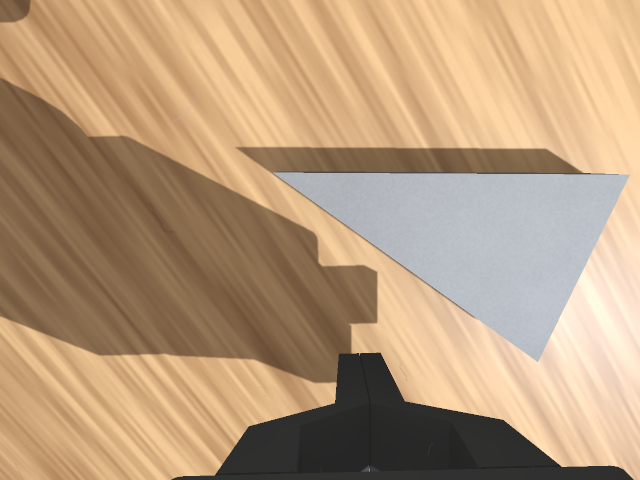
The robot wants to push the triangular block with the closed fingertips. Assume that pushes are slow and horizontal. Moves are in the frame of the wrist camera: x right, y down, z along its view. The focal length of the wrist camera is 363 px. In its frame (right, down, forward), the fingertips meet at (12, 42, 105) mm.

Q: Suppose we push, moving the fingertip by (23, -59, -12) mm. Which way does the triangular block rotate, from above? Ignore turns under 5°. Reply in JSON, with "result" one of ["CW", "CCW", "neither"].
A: {"result": "CW"}
